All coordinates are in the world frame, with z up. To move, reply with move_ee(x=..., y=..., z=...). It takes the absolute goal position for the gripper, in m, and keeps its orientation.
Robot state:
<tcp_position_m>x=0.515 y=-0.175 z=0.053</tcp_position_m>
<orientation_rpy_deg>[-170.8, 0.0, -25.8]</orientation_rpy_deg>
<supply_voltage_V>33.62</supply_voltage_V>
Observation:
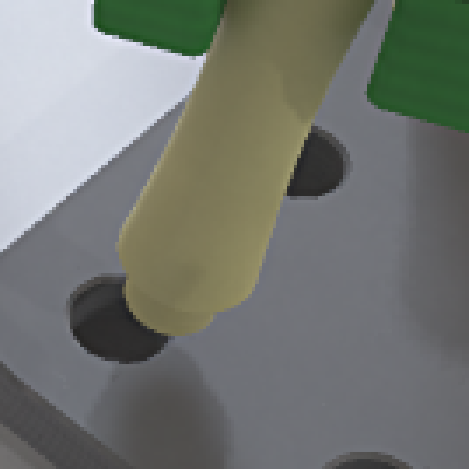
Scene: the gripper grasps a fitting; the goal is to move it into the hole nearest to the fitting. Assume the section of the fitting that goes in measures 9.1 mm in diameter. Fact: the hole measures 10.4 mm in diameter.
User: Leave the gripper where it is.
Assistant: move_ee(x=0.515, y=-0.175, z=0.053)
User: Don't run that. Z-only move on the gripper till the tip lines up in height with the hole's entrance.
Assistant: move_ee(x=0.515, y=-0.175, z=0.047)
